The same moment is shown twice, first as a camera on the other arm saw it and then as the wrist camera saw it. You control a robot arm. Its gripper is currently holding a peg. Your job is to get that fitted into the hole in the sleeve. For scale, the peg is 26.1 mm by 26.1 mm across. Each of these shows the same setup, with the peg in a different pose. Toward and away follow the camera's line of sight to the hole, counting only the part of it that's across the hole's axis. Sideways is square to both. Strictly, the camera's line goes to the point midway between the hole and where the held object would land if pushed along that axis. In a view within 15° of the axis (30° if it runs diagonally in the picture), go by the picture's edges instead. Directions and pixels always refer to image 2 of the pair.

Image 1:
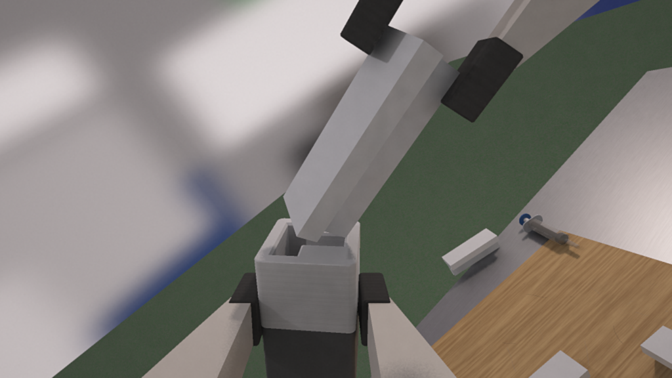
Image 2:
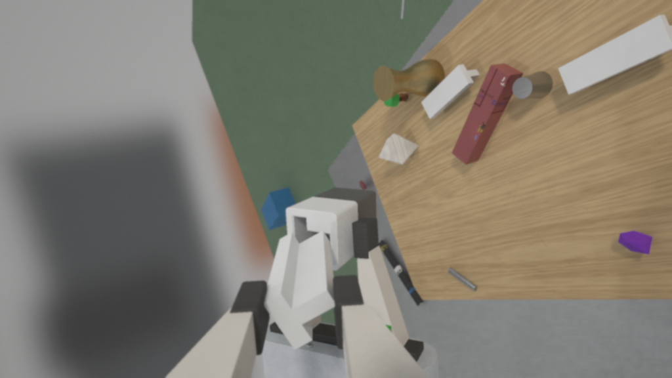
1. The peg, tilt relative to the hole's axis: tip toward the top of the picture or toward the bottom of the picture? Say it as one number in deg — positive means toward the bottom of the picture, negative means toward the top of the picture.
-17

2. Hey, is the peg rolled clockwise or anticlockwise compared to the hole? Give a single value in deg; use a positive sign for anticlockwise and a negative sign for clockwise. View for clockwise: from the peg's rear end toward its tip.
27

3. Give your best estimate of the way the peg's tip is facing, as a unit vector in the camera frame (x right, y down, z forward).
[-0.06, -0.22, 0.97]

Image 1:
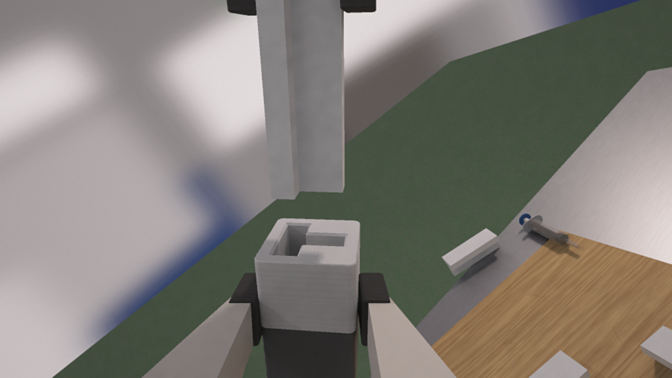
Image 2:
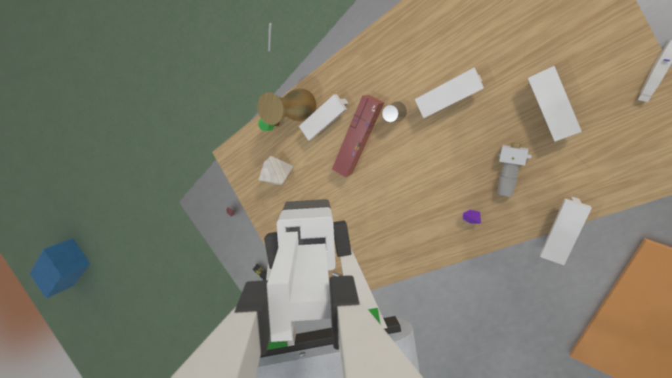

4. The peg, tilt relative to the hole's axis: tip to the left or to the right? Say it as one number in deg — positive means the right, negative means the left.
0

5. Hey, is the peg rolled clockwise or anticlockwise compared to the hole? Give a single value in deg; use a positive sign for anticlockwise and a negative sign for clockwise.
-1

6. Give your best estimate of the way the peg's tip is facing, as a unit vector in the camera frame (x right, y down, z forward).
[-0.06, -0.16, 0.98]
